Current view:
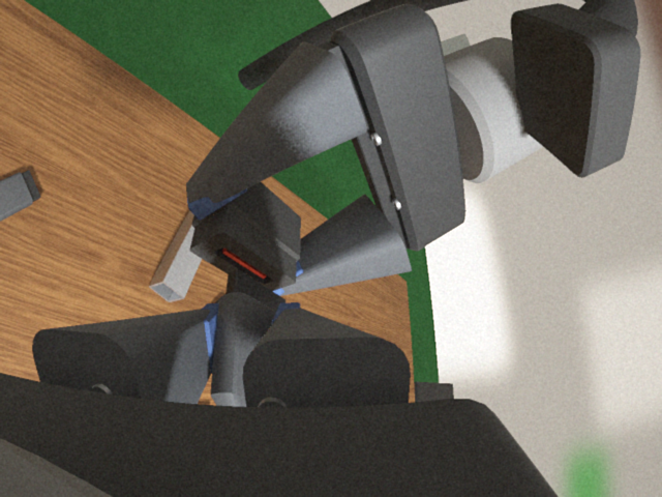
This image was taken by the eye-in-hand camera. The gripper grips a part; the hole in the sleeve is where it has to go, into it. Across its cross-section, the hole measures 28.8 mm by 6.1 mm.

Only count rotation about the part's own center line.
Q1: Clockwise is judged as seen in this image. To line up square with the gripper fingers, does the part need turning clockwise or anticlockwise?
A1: Clockwise
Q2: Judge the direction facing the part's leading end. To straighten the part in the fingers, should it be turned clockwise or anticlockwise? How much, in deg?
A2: 31° anticlockwise
